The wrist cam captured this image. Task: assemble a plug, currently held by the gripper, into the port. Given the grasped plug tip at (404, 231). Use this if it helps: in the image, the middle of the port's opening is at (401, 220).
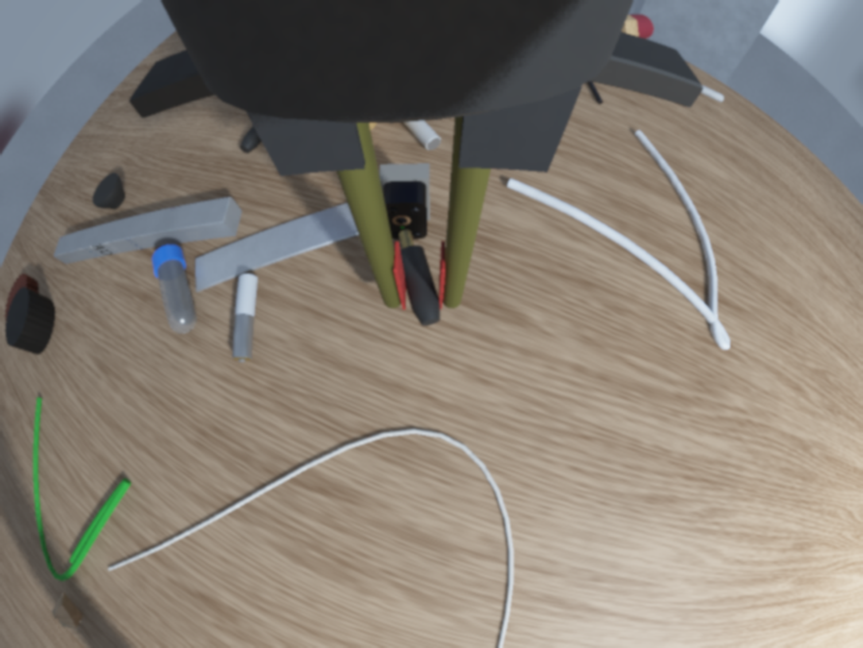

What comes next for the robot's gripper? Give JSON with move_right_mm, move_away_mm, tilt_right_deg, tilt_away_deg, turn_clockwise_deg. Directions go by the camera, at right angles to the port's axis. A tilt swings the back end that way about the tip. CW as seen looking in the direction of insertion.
{"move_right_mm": -1.6, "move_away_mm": 2.5, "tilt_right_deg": -16, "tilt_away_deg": 1, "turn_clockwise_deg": 0}
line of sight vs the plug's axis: 60°
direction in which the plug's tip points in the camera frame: [-0.27, -0.93, 0.26]
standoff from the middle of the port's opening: 8 mm
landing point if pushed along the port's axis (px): (404, 217)
